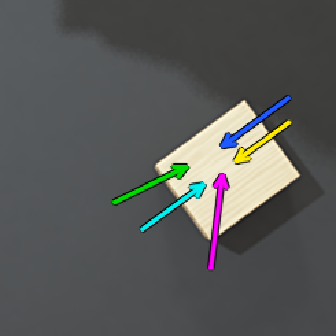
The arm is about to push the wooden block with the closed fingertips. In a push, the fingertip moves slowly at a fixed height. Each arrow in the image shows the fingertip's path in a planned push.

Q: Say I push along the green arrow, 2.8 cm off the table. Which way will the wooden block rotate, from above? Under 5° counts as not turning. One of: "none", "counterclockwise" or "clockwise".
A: clockwise
